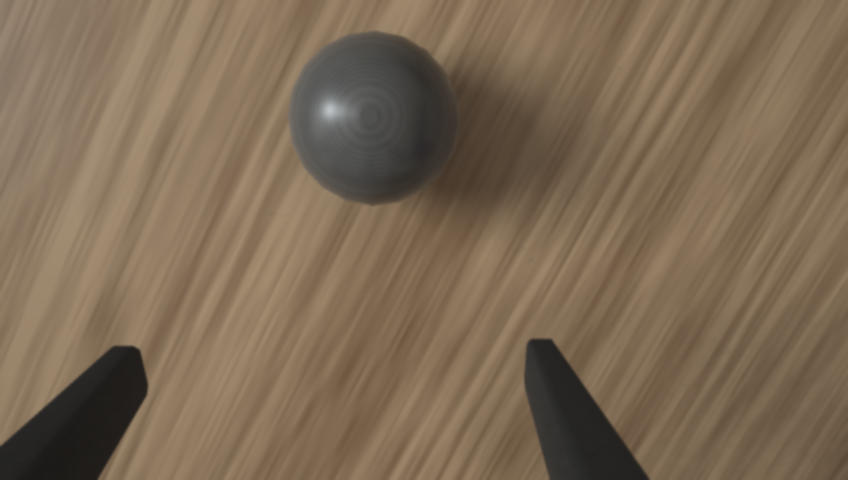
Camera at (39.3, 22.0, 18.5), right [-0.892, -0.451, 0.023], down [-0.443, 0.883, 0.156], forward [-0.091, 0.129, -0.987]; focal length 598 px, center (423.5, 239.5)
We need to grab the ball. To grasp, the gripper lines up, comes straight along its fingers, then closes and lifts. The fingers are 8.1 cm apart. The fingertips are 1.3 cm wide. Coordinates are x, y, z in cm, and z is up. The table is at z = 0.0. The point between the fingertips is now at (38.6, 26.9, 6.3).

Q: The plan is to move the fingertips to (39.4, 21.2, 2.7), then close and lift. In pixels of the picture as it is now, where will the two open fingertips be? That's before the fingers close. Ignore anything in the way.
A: (261, 115) and (575, 113)

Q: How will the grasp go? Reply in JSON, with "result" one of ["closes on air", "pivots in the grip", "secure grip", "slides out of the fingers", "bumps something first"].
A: {"result": "secure grip"}

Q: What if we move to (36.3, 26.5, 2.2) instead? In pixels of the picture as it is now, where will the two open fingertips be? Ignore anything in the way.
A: (290, 339) and (575, 334)

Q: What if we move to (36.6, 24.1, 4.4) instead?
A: (303, 278) and (638, 273)

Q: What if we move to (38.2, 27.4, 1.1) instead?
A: (225, 326) and (496, 322)

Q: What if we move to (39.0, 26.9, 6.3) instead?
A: (126, 360) and (508, 353)

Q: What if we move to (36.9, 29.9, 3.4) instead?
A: (206, 454) and (508, 448)

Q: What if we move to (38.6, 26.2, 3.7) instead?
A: (198, 309) and (518, 304)
